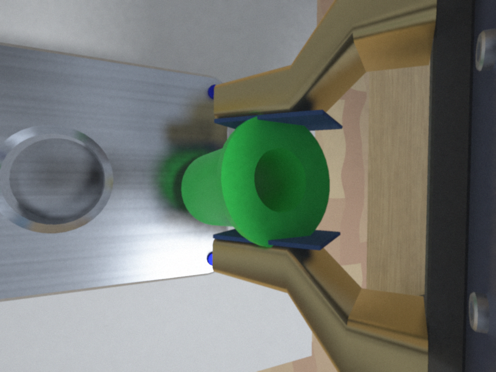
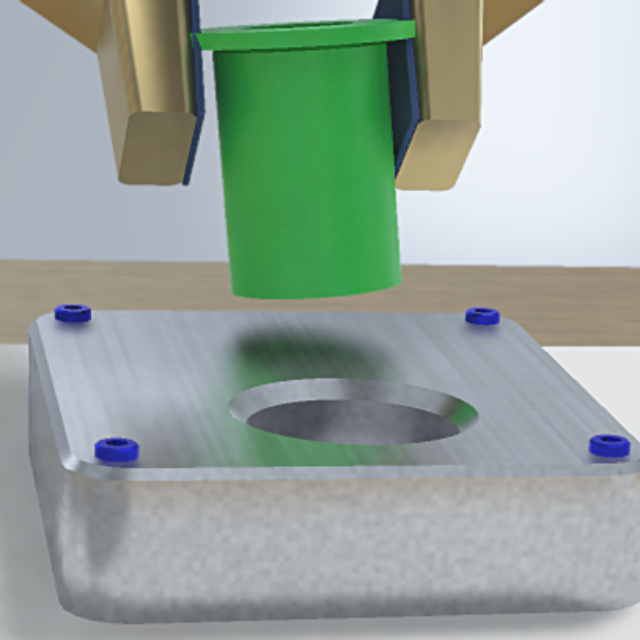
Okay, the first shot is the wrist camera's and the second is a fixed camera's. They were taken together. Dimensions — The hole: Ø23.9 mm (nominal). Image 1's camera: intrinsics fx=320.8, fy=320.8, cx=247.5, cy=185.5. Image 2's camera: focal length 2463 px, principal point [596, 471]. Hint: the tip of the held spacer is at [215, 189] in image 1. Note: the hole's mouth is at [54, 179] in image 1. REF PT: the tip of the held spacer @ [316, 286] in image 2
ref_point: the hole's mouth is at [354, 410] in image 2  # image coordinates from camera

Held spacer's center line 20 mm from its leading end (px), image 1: [250, 184]
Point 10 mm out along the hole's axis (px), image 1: [50, 179]
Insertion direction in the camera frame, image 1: [-0.44, -0.03, 0.90]
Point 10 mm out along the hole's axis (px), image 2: [358, 322]
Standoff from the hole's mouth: 4.6 mm
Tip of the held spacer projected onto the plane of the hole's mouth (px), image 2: [315, 321]
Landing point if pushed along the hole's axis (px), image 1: [210, 188]

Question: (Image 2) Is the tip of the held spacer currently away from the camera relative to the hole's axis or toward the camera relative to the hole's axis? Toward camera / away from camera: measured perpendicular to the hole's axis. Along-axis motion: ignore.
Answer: Away

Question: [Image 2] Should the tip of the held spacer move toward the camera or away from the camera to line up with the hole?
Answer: Toward

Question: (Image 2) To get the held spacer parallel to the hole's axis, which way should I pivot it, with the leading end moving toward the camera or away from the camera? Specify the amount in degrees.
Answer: 4 degrees away

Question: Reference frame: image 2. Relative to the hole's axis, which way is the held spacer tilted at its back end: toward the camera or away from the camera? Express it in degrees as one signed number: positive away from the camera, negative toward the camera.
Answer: 4

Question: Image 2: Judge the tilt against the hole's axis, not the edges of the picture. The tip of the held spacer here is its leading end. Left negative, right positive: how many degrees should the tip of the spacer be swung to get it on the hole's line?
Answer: -6°

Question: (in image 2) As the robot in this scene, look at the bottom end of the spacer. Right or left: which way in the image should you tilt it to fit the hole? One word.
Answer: left

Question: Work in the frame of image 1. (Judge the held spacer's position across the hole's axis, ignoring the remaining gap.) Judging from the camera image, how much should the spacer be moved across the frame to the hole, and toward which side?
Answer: 42.3 mm toward the left

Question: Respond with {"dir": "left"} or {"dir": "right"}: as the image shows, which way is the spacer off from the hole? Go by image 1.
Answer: {"dir": "right"}

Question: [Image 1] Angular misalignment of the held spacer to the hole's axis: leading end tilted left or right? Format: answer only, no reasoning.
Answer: Left
